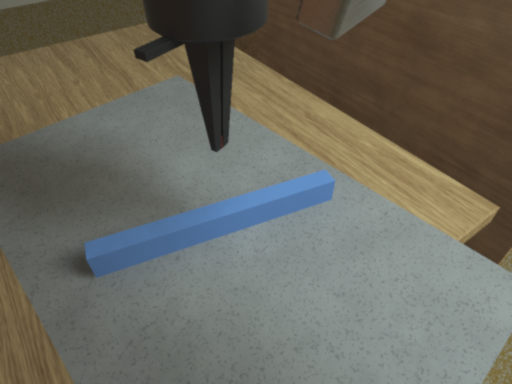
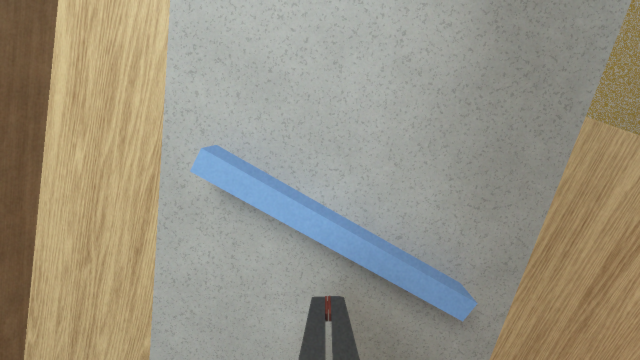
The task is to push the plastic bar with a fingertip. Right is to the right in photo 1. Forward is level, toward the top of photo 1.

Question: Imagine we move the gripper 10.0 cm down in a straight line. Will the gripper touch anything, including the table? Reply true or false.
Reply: true
